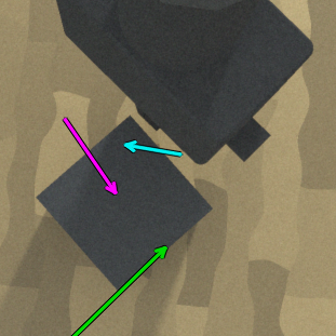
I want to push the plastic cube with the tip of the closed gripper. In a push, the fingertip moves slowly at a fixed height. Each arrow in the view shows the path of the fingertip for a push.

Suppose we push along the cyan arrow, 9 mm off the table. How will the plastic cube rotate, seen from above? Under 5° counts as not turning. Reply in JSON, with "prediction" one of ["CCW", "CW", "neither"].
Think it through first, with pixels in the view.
The push goes from [180, 154] to [126, 145].
In the view, it goes mostly left.
The center of mass is at [124, 207].
The push's line passes above the center of mass.
Pushing left, above the center of mass, turns it counterclockwise.
Answer: {"prediction": "CCW"}
